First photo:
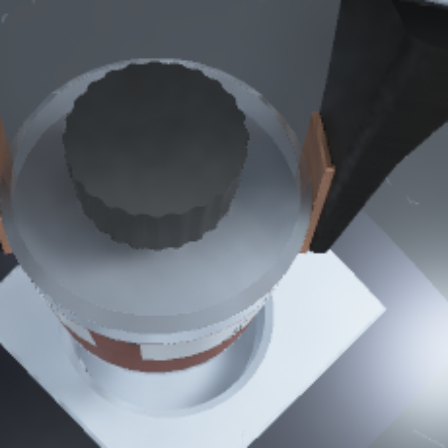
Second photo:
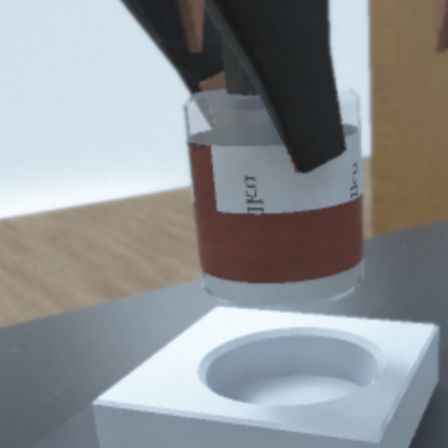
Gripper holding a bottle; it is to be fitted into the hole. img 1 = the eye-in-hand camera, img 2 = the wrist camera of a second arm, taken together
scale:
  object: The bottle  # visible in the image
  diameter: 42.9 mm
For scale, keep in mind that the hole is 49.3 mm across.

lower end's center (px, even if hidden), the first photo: [155, 275]
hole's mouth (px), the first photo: [166, 309]
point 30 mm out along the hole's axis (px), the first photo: [168, 276]
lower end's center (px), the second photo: [284, 284]
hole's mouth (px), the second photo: [291, 361]
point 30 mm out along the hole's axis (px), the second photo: [285, 259]
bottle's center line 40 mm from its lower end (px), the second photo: [273, 129]
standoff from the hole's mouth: 24 mm
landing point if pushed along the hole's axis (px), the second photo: [289, 366]
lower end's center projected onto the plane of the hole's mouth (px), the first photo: [155, 302]

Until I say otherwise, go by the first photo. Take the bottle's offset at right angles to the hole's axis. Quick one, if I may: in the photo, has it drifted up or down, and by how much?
Up, 2 mm

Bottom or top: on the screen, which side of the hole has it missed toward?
top

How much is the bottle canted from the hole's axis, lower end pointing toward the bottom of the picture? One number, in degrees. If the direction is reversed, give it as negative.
0

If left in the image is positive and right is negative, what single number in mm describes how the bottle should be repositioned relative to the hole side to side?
-3 mm

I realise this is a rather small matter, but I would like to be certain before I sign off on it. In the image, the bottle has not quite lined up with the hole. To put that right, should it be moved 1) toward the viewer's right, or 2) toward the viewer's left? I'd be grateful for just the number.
1
